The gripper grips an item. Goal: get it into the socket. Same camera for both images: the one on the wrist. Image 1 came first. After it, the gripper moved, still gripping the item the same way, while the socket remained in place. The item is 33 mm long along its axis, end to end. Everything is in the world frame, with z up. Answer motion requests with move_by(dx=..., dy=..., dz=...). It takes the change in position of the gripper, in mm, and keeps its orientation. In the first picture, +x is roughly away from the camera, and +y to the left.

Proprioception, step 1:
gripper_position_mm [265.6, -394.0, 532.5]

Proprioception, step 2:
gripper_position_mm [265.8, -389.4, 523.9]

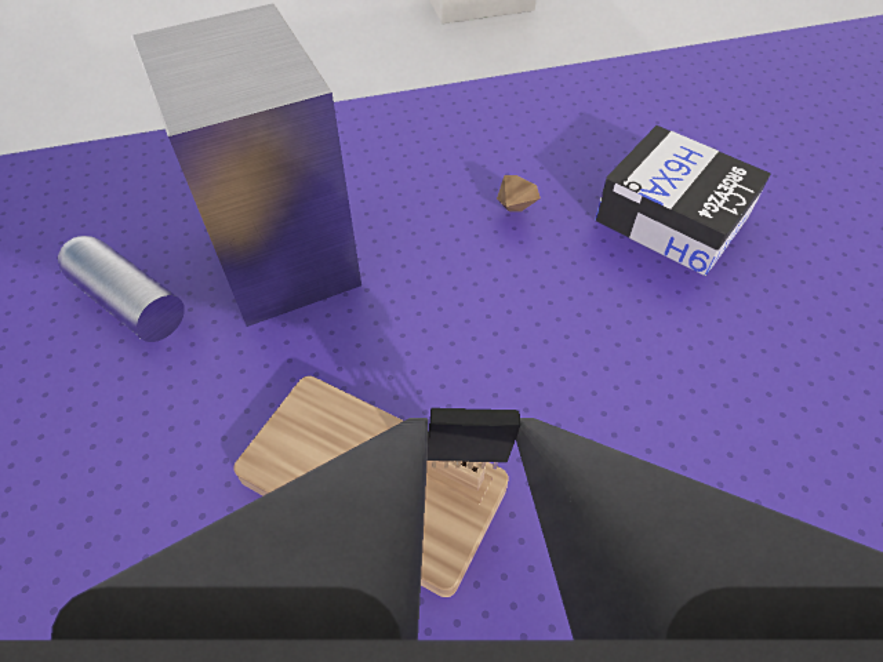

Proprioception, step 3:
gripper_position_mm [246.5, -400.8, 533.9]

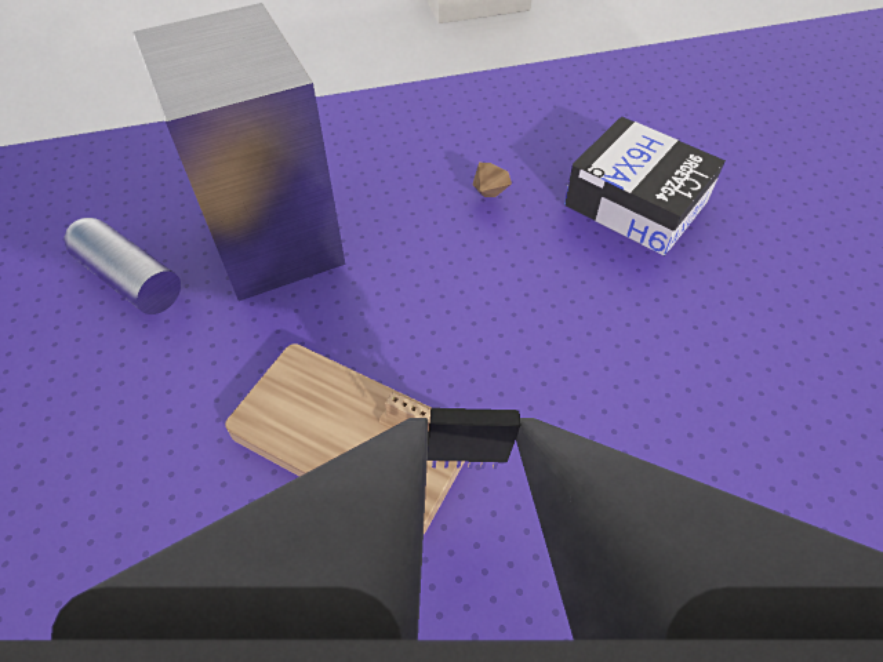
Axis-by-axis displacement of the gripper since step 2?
[-19.3, -11.4, 10.0]
